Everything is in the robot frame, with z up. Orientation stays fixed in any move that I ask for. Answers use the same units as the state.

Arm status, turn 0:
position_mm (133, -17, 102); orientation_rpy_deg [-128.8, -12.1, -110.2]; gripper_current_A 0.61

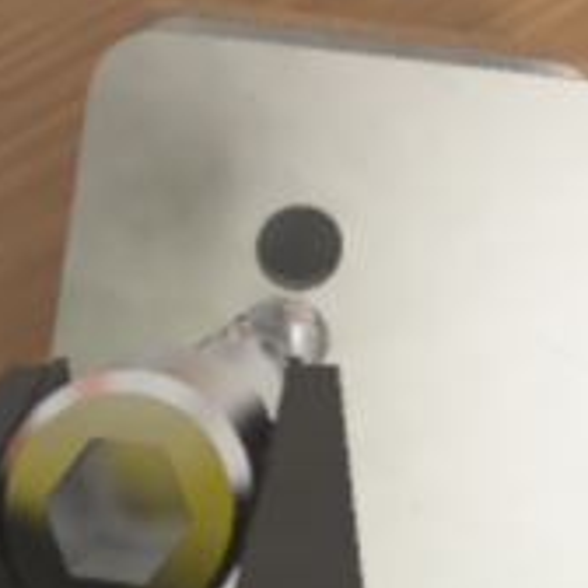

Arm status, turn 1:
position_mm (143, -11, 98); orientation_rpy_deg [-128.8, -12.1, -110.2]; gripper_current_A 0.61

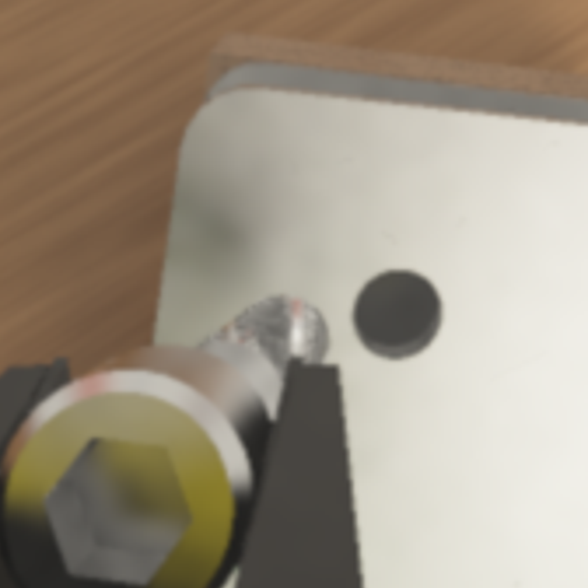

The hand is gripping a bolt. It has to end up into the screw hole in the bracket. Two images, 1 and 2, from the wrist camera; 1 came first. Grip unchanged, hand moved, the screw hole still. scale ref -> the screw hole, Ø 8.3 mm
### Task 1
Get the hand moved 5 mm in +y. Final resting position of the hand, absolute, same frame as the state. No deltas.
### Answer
(143, -6, 98)

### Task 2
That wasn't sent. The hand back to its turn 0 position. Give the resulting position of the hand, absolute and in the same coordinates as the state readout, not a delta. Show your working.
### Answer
Now at (143, -11, 98)
Move by (-10, -6, 4)
x: 143 - 10 = 133
y: -11 - 6 = -17
z: 98 + 4 = 102
Answer: (133, -17, 102)
